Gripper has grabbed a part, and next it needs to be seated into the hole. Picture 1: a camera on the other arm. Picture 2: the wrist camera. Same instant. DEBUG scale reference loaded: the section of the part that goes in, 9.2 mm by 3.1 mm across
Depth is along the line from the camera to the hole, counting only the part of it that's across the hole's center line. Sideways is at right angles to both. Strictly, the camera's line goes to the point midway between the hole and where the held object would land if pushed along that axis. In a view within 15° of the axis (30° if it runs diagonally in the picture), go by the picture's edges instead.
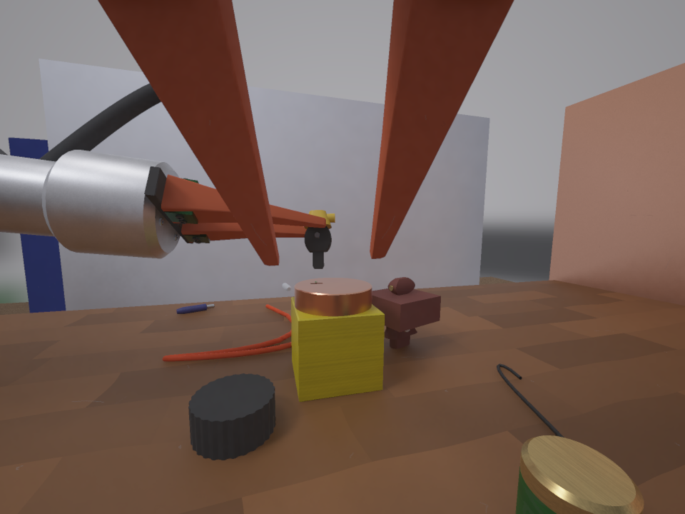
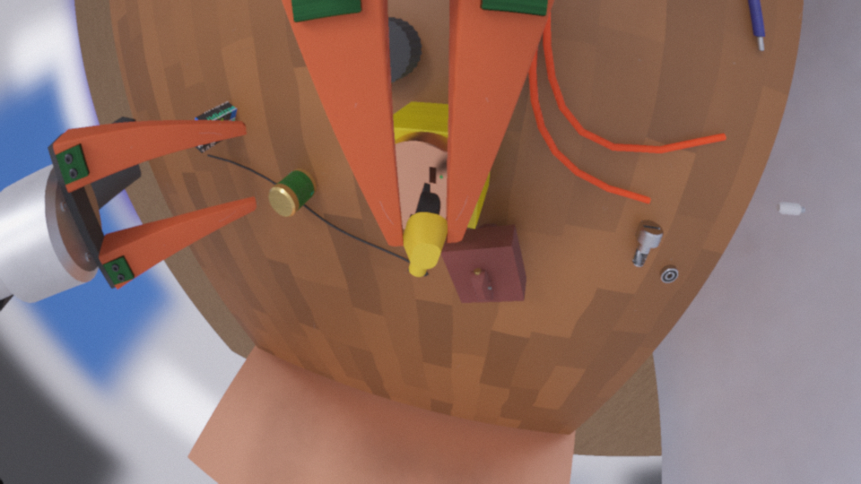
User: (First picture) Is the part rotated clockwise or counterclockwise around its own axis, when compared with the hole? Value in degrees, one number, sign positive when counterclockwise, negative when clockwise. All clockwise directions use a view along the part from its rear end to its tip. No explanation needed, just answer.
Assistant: -15
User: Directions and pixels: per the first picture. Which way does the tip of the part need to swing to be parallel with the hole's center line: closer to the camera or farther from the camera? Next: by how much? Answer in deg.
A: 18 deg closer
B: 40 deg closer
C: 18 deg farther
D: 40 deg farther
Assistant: C
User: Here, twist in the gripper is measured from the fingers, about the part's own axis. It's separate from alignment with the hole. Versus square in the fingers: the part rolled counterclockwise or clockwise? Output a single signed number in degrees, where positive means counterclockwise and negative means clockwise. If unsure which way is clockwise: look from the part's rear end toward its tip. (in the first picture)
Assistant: -15
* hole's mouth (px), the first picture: x=316, y=283
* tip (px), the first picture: x=318, y=268
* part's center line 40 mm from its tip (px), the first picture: x=317, y=221
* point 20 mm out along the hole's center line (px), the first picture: x=316, y=259
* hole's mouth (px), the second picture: x=432, y=175
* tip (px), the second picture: x=425, y=188
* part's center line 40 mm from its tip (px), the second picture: x=425, y=241
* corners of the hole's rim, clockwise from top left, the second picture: x=428, y=166, x=436, y=167, x=435, y=184, x=429, y=183
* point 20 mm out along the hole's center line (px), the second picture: x=420, y=194
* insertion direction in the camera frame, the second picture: [0.26, -0.61, 0.75]
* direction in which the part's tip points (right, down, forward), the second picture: [-0.05, -0.67, 0.74]
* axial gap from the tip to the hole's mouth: 12.0 mm
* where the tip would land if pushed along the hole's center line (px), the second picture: x=431, y=177
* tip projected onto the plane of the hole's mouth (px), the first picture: x=318, y=283
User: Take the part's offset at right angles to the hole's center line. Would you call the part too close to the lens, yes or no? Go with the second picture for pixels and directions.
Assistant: No
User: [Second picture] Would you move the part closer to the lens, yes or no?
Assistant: Yes
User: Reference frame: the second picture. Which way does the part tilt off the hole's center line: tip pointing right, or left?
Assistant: left
